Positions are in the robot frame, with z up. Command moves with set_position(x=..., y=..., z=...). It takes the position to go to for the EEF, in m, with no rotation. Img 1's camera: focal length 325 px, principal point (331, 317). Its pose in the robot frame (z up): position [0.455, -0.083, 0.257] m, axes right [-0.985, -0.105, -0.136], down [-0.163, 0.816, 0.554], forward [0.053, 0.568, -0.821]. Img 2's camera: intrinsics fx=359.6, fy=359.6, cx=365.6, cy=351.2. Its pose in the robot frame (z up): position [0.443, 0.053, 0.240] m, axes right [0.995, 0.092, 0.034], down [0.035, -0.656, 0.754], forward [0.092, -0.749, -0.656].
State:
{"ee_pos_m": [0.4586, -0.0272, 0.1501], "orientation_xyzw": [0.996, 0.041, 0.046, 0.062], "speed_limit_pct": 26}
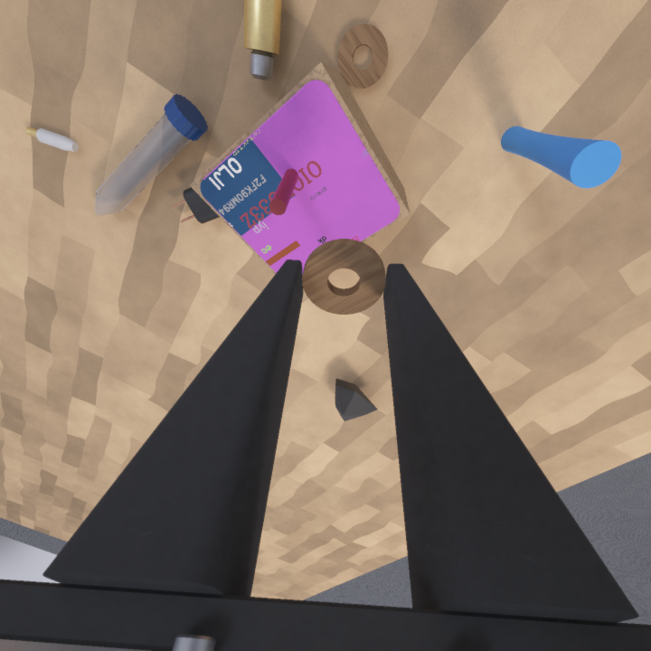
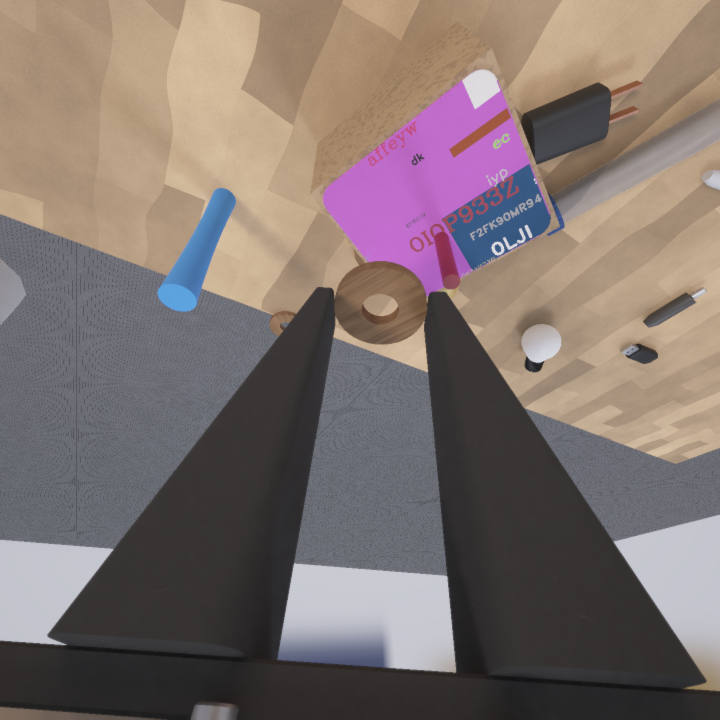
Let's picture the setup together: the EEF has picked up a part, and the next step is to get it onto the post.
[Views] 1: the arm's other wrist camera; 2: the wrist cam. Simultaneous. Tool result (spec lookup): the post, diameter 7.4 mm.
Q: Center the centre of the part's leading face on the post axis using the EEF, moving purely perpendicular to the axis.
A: set_position(x=0.4893, y=-0.0362, z=0.1541)

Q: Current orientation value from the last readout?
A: [0.996, 0.041, 0.046, 0.062]
